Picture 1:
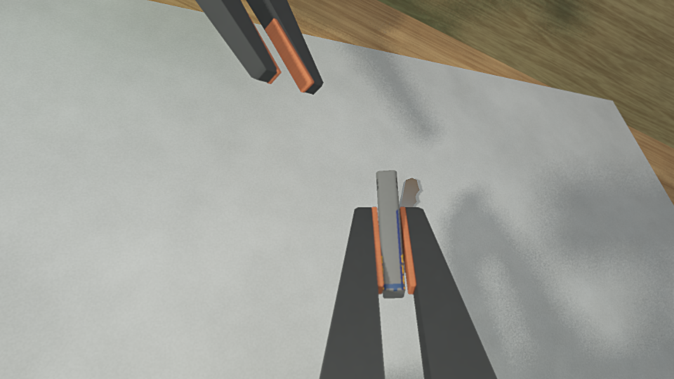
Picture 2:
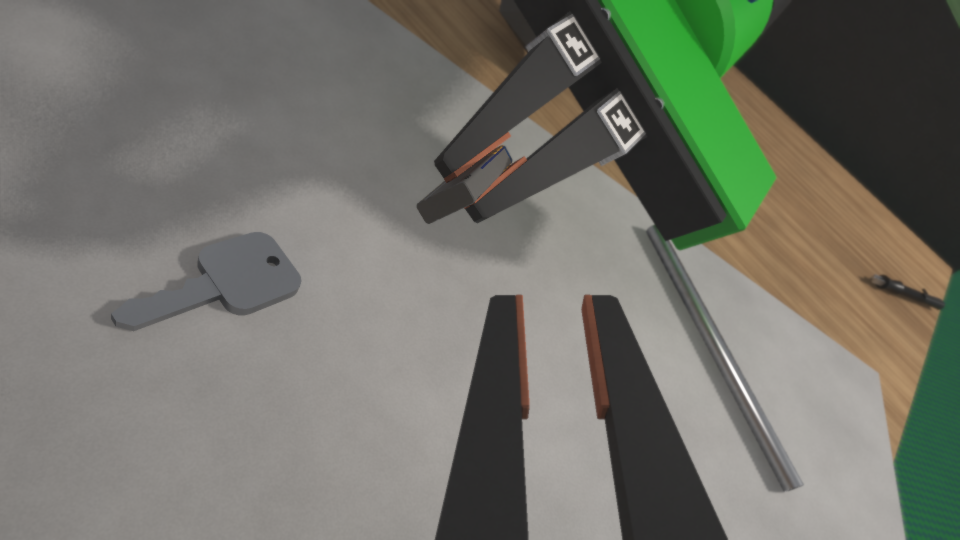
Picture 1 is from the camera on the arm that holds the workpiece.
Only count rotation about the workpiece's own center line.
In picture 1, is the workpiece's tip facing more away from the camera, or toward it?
away

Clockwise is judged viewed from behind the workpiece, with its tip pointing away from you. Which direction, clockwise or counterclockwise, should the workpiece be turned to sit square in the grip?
clockwise

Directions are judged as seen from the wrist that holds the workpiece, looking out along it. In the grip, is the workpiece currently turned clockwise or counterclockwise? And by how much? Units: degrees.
counterclockwise, 6.5 degrees
